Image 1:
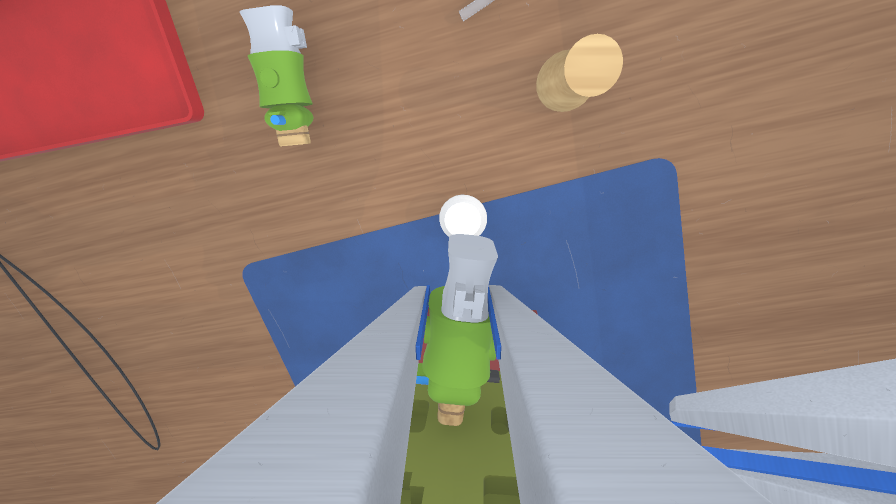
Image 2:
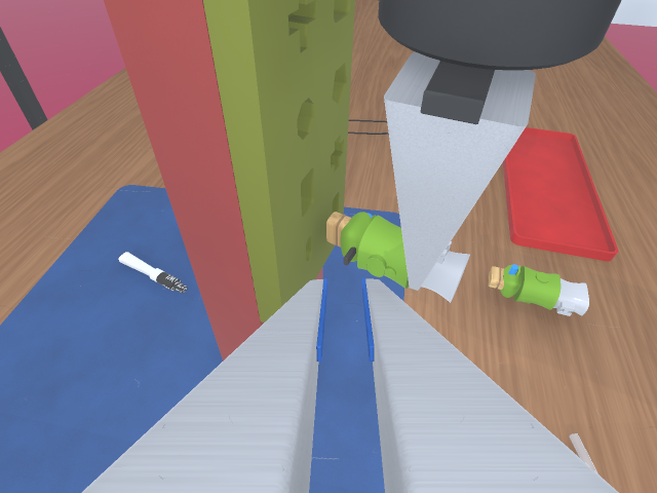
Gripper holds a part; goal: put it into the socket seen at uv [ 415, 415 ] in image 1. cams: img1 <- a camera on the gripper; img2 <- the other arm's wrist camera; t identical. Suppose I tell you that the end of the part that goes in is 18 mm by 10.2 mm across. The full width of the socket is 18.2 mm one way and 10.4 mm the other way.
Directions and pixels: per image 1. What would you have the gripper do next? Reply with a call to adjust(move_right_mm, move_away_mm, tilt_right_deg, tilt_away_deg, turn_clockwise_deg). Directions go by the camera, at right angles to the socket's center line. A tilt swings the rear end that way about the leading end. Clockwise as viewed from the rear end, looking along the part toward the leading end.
adjust(-14.7, 1.9, -7, 1, 4)
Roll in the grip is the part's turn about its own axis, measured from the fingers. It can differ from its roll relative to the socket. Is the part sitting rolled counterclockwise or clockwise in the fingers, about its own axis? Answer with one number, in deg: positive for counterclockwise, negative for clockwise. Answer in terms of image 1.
0
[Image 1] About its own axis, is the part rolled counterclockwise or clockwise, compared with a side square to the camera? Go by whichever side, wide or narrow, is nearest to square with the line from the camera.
Counterclockwise
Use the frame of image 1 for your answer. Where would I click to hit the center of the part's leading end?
(450, 409)
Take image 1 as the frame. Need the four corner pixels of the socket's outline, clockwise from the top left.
(407, 399), (430, 400), (423, 433), (397, 431)
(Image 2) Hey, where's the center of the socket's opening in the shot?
(335, 208)
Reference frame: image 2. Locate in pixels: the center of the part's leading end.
(331, 226)
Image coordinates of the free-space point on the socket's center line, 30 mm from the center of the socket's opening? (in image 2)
(386, 222)
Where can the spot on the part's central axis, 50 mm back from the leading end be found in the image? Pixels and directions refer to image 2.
(417, 261)
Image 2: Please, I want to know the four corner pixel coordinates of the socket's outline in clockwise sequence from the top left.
(339, 190), (338, 214), (331, 225), (332, 200)
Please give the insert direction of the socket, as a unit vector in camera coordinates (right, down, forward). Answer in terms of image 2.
[-0.92, -0.28, 0.26]
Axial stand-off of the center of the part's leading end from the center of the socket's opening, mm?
3.6 mm
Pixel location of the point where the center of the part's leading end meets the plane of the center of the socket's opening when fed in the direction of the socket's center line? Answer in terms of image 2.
(325, 224)
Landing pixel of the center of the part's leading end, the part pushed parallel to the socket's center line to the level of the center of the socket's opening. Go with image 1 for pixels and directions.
(450, 416)
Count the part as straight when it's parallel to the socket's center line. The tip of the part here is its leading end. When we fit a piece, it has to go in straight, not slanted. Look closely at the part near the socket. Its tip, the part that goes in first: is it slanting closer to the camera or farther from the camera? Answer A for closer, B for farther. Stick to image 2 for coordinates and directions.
B
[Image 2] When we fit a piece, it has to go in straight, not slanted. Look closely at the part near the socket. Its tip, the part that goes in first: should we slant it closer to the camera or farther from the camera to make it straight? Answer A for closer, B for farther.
A
